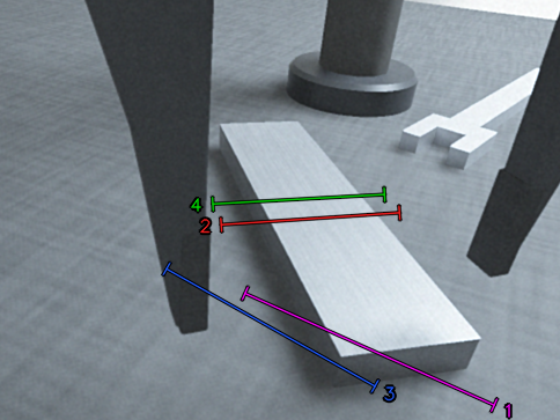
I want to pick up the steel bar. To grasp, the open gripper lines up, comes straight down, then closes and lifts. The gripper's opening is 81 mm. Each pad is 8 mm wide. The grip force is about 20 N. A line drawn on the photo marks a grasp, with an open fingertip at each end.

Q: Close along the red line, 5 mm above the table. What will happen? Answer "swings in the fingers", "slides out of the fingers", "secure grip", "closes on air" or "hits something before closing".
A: secure grip
